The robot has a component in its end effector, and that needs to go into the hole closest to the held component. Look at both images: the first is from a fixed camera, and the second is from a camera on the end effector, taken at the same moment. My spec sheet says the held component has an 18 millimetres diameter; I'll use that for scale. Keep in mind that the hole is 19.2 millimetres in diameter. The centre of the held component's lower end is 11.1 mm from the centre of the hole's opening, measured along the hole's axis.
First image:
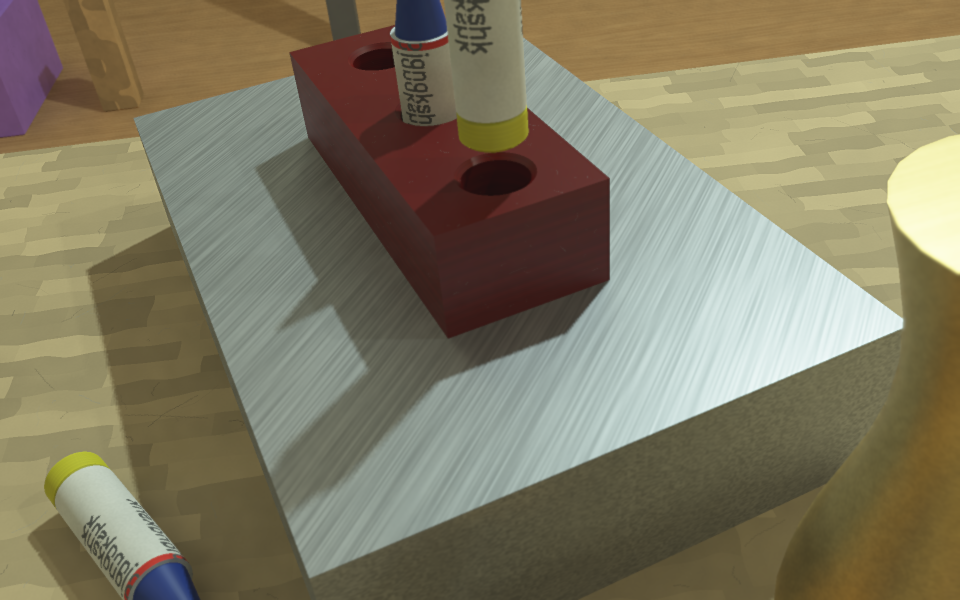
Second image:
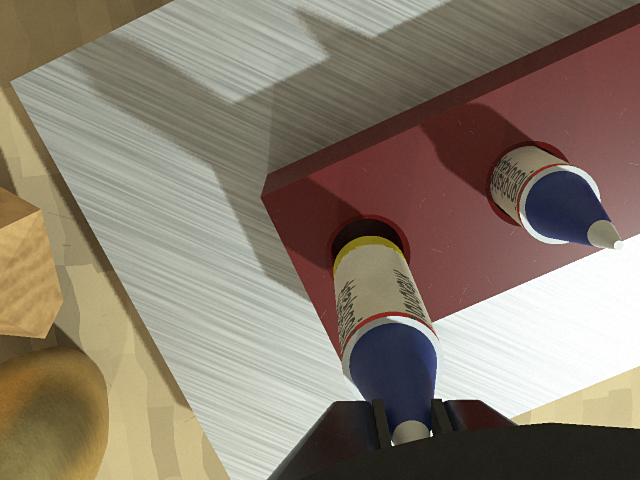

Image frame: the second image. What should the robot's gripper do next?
It's lined up and straight, so push it straight in.
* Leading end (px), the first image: (493, 136)
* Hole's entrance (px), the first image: (495, 173)
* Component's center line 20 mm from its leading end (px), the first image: (487, 64)
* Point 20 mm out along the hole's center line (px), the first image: (489, 105)
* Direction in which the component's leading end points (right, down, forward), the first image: [0.08, 0.78, 0.62]
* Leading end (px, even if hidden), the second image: (369, 270)
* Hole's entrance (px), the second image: (367, 255)
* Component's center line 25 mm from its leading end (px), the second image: (378, 304)
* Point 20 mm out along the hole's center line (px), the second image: (374, 279)
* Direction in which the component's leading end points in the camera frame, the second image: [0.00, -0.26, 0.96]
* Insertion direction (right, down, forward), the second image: [0.00, -0.26, 0.97]
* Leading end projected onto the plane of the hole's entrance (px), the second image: (366, 257)
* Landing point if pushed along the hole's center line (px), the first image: (497, 173)
